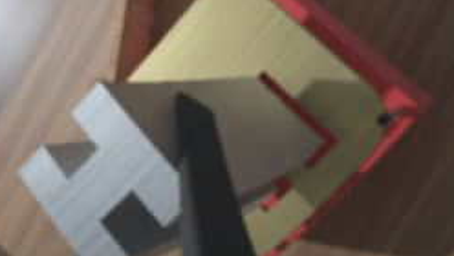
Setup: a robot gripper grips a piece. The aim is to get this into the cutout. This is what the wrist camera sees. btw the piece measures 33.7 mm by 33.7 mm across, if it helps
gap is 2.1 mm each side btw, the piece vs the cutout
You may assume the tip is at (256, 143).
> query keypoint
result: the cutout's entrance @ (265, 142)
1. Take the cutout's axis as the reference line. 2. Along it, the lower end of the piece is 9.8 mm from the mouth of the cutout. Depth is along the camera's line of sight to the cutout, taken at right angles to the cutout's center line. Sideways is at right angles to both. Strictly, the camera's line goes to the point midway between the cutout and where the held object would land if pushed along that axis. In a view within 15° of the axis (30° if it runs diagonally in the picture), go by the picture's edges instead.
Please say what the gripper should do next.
It's lined up and straight, so push it straight in.
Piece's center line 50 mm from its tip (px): (184, 164)
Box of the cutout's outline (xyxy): [203, 72, 331, 210]
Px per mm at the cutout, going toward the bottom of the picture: 2.7
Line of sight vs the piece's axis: 23°
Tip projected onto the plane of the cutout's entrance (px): (266, 139)
